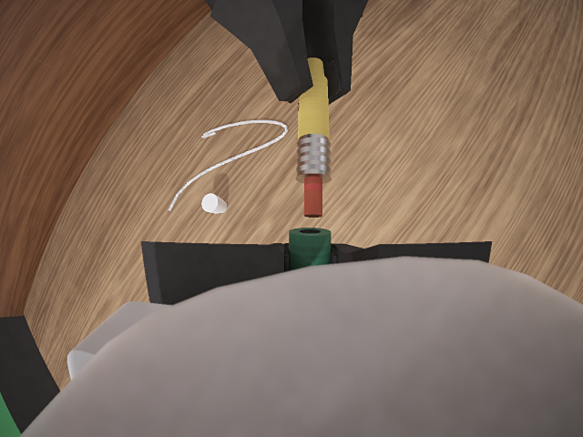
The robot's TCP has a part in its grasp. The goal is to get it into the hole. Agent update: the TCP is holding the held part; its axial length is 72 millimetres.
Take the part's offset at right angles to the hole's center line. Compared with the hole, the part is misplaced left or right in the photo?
Right
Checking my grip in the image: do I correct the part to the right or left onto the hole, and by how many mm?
Left, 1 mm
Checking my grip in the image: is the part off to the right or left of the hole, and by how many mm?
Right, 1 mm
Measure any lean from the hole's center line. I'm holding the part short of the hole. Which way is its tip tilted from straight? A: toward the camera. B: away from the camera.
A
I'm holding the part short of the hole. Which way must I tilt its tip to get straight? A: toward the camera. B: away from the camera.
B
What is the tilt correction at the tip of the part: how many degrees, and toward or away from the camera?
19° away from the camera
